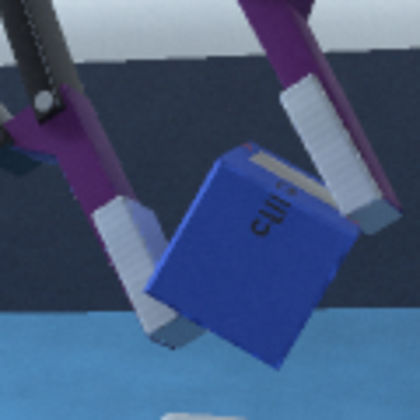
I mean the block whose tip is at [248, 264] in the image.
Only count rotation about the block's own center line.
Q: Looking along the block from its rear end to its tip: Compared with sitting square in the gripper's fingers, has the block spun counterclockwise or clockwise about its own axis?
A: clockwise
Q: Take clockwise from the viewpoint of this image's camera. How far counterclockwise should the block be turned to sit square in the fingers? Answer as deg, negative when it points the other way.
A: -28
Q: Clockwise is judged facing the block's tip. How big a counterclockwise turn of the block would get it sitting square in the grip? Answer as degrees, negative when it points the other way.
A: -28
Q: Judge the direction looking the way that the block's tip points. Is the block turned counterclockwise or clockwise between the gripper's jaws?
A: clockwise
